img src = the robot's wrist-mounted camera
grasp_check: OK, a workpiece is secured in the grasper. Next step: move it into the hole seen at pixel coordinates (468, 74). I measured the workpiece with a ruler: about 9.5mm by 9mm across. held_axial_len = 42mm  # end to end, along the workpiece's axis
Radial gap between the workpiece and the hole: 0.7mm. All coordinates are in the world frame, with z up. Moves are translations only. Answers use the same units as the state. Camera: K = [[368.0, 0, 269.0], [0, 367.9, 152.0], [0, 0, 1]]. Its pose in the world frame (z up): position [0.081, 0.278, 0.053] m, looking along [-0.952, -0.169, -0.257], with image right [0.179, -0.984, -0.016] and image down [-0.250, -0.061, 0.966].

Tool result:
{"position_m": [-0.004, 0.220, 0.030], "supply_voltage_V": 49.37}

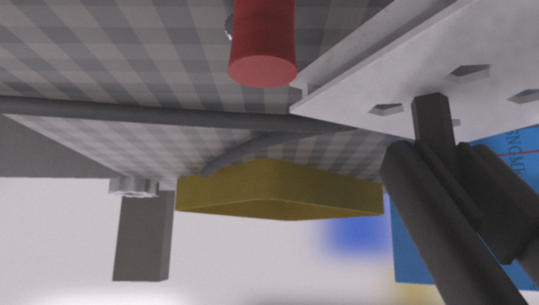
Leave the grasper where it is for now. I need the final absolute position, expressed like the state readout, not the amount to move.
[-0.004, 0.220, 0.030]
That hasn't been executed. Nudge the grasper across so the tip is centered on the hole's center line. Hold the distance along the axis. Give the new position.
[0.007, 0.216, 0.030]
